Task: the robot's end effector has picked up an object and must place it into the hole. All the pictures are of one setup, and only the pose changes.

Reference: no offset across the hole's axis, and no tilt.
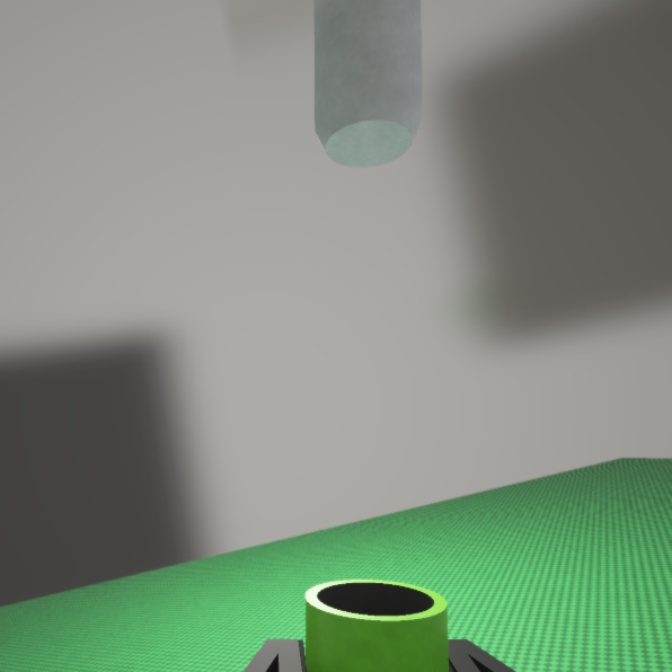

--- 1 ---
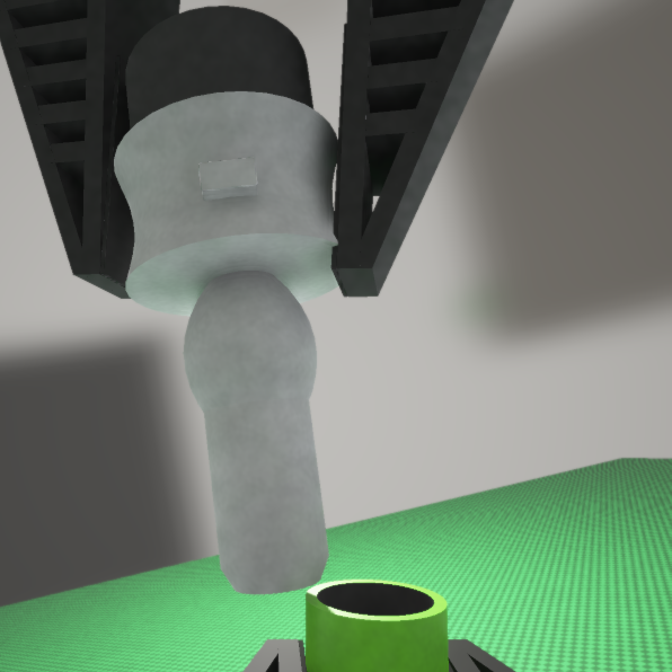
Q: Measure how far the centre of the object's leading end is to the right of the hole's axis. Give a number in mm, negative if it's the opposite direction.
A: -11
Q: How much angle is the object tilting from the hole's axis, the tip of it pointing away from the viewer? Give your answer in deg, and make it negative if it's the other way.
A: -1
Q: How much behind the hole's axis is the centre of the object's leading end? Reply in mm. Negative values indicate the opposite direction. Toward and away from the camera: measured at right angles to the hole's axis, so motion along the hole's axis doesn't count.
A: 0
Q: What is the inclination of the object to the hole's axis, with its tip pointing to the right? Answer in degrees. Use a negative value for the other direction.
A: 7
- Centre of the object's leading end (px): (277, 582)

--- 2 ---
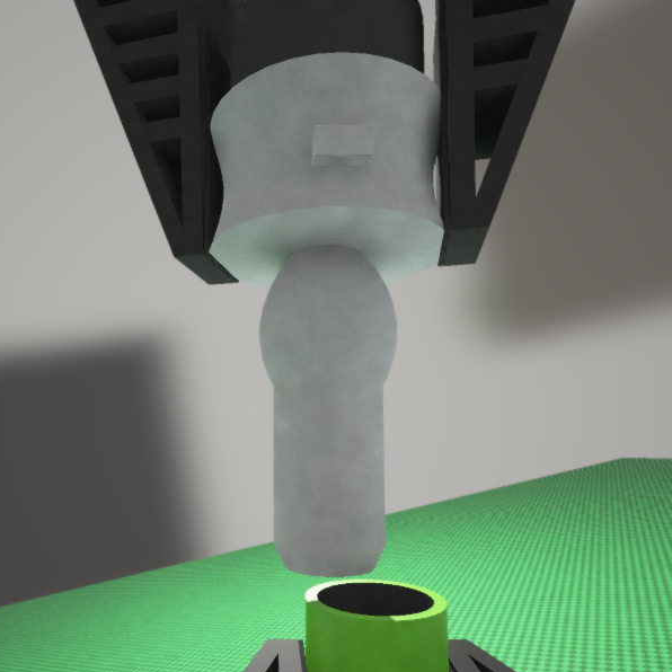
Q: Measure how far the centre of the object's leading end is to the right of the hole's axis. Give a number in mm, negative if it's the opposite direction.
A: -5
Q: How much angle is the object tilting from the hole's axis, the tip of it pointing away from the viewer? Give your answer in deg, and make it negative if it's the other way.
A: 0
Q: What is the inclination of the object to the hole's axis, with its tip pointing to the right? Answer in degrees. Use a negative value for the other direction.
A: 0
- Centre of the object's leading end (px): (329, 565)

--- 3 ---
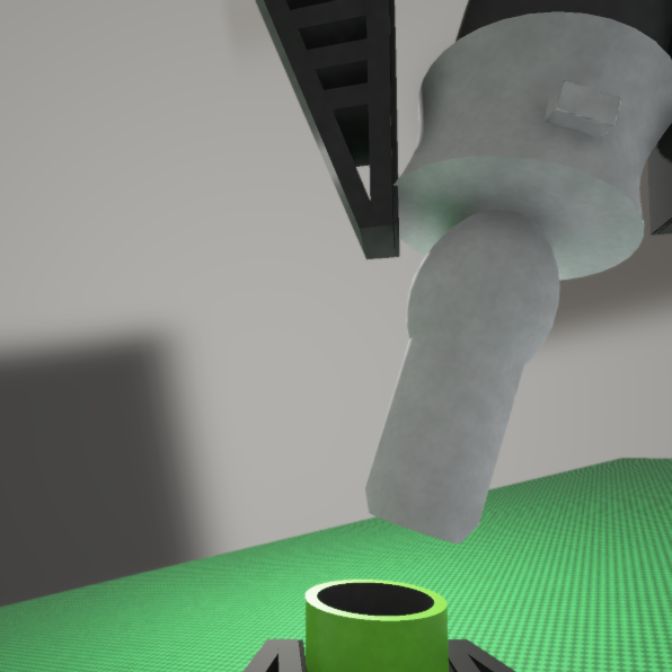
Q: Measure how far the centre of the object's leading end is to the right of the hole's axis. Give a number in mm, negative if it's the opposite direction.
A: 5
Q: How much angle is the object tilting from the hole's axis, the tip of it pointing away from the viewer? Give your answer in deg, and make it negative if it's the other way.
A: -5
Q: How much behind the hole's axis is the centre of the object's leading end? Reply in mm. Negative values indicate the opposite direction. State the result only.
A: 0
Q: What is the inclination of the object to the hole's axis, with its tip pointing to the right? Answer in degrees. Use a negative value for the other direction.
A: -17
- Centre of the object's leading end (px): (413, 527)

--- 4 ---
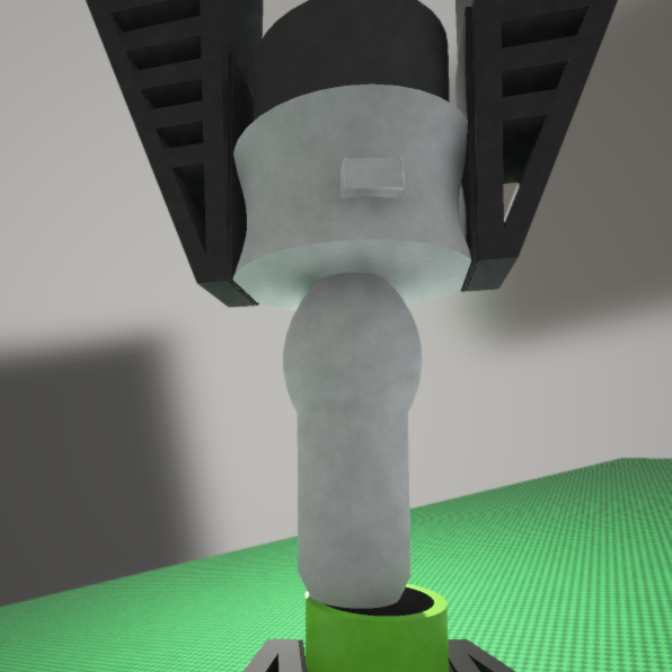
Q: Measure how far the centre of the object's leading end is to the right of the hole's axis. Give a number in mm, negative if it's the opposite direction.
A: -2
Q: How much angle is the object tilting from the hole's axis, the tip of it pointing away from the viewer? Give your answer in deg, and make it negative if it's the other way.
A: 0
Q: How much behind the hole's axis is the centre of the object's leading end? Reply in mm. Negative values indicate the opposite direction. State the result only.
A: 0
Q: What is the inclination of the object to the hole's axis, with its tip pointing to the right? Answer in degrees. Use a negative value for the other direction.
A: 0
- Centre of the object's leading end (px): (353, 594)

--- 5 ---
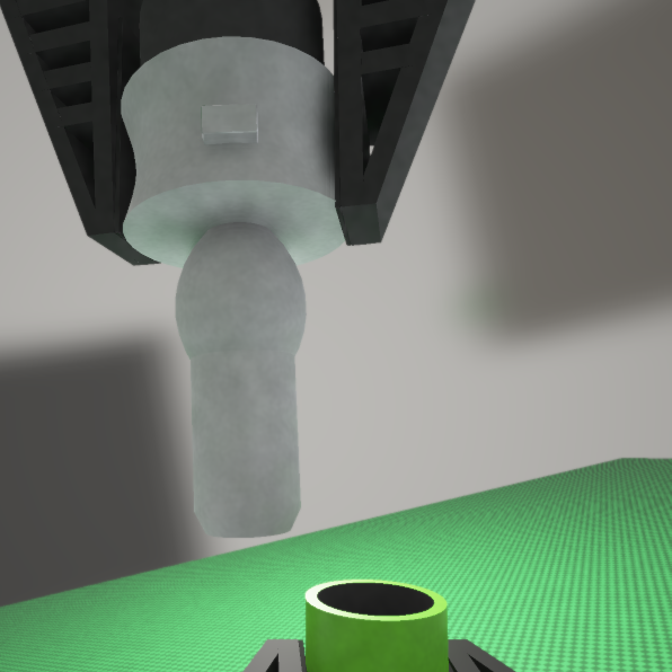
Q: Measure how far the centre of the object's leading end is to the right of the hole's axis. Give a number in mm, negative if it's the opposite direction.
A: -15
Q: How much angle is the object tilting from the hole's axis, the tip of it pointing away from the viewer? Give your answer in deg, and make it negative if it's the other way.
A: 0
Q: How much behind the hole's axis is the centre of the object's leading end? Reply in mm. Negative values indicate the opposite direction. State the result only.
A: 2
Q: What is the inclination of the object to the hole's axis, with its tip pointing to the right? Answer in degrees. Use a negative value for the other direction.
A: 2
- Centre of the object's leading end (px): (248, 530)

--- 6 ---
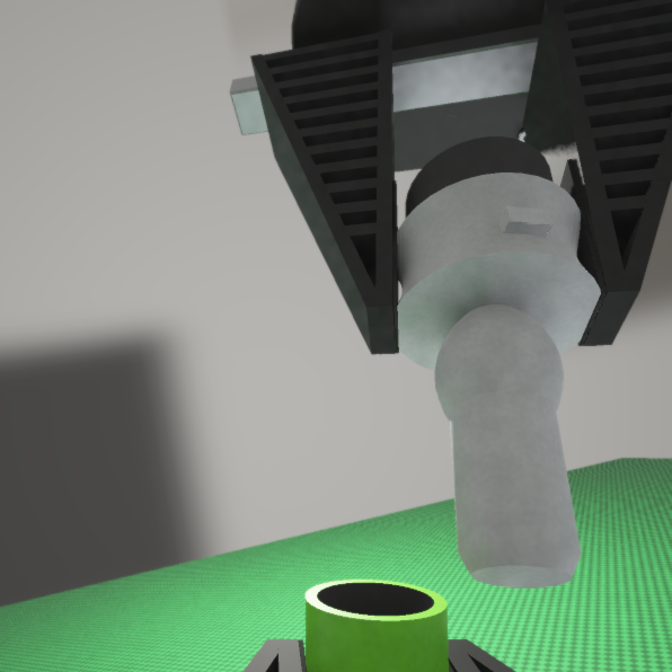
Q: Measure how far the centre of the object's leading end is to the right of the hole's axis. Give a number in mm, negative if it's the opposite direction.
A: 16
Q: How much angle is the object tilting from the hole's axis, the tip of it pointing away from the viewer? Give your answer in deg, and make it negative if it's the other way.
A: -27
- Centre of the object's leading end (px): (519, 577)

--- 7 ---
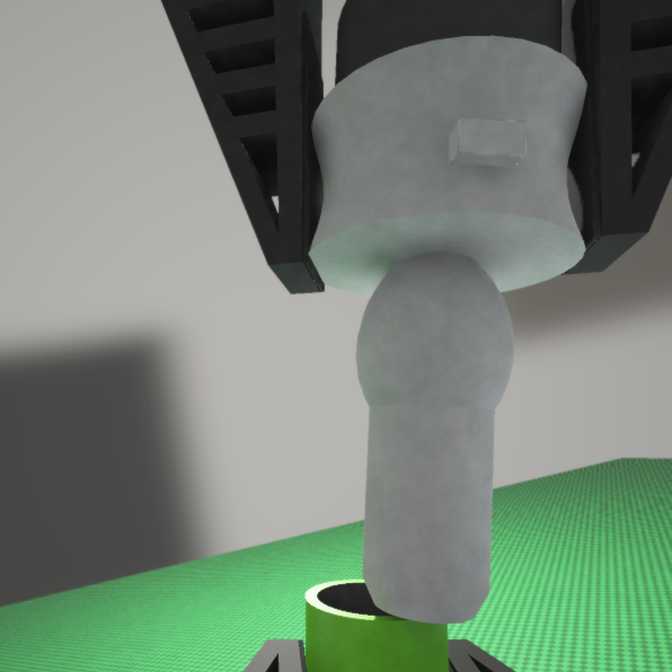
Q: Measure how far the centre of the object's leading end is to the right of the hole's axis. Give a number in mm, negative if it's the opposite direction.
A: 5
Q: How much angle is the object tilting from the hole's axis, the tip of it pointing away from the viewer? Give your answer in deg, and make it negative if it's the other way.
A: 0
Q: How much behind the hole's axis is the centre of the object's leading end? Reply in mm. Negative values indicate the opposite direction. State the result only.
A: -4
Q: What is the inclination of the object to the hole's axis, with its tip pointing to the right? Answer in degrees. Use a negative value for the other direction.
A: -3
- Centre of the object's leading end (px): (423, 606)
